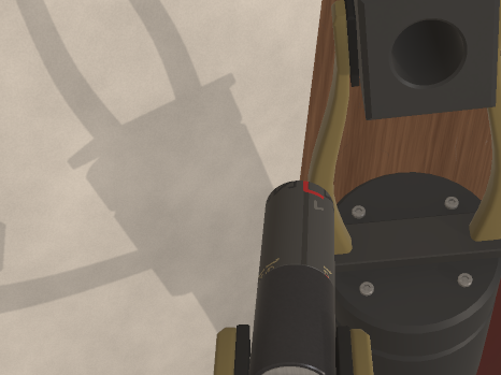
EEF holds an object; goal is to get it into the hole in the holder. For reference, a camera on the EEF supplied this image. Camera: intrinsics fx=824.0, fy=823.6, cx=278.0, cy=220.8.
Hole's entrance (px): (427, 54)
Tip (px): (299, 207)
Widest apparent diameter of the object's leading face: 69 px
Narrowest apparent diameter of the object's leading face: 55 px
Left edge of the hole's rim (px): (391, 60)
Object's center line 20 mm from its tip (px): (296, 271)
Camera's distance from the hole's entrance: 18.6 cm
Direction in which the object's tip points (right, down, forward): [0.05, -0.61, 0.79]
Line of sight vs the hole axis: 28°
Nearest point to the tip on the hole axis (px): (447, 119)
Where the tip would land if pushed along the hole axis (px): (298, 137)
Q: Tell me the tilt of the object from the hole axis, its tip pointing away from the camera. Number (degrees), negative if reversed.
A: 1
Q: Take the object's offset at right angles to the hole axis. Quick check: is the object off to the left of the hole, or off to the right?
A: It's off to the left.
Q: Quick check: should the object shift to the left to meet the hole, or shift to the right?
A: It should shift to the right.
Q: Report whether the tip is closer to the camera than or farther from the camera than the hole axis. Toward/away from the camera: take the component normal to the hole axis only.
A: Farther
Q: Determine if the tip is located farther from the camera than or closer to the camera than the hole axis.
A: Farther
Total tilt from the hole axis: 2°
